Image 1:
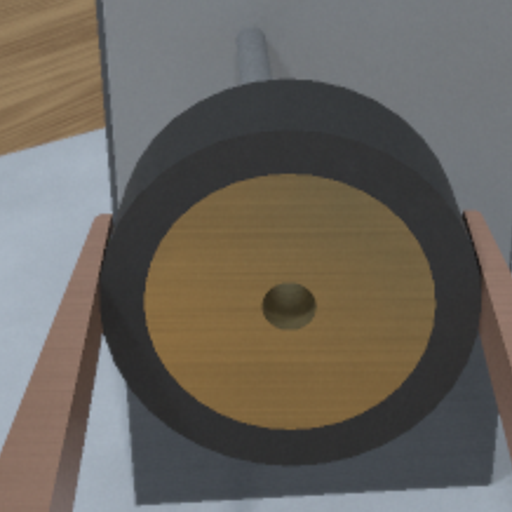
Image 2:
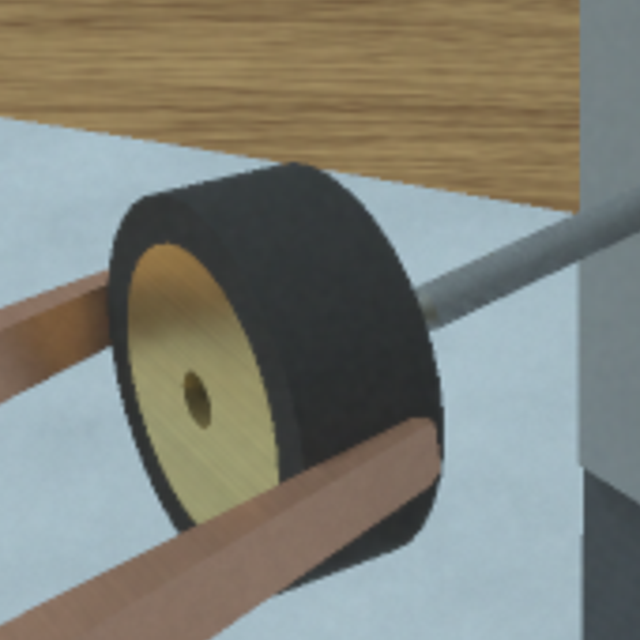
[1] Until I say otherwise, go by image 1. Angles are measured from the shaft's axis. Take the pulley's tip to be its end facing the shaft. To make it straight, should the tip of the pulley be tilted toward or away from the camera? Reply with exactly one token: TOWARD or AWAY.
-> TOWARD
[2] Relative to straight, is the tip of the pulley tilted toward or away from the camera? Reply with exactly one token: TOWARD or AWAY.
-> AWAY
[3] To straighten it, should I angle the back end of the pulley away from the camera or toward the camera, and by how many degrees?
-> Away from the camera, 7 degrees
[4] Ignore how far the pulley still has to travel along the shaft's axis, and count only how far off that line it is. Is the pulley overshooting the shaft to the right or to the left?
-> right
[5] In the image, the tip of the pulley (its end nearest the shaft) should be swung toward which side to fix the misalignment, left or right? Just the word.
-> left
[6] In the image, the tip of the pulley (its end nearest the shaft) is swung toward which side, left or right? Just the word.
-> right
